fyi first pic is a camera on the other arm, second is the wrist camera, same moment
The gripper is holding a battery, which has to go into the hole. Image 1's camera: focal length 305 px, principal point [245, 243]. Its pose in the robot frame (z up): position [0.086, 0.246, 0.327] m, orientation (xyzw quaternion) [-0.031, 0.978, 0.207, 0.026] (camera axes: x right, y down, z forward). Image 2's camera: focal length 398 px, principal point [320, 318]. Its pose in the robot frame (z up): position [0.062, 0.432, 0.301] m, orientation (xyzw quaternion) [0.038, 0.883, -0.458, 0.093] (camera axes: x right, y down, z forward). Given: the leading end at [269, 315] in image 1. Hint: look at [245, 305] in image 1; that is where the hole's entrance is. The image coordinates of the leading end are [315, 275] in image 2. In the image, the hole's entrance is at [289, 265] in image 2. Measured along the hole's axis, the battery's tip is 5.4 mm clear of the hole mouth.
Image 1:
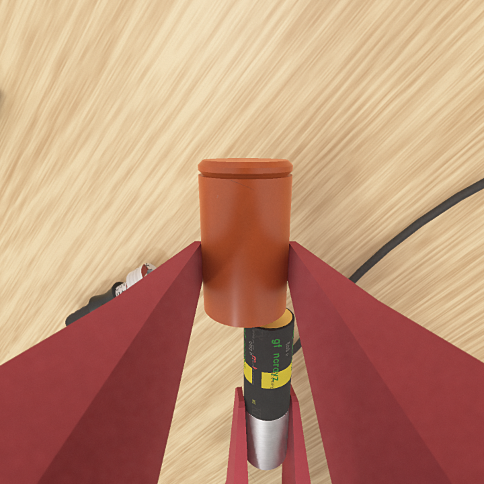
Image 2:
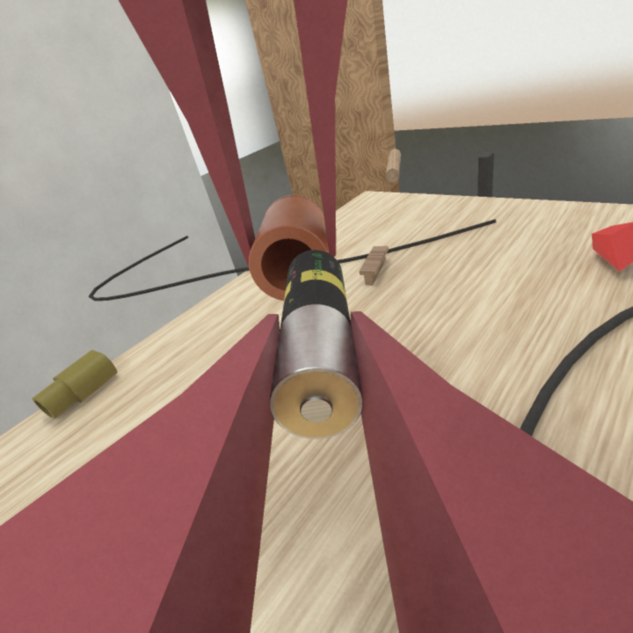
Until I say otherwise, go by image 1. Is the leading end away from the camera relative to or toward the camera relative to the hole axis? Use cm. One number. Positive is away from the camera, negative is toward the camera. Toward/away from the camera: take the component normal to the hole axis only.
0.3

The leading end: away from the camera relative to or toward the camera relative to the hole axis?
away

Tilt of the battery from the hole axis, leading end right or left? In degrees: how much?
0°

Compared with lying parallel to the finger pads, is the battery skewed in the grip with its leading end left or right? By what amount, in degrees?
1° right

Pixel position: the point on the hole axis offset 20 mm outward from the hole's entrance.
[244, 353]

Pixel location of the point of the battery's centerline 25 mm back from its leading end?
[267, 371]

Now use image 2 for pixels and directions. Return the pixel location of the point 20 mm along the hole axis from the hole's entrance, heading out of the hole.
[285, 290]

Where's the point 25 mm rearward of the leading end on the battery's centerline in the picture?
[315, 310]

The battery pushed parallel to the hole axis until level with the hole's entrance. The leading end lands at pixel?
[315, 269]

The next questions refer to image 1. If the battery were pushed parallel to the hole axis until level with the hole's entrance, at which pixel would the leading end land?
[269, 301]

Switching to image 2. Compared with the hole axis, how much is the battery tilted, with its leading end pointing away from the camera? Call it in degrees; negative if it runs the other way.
0
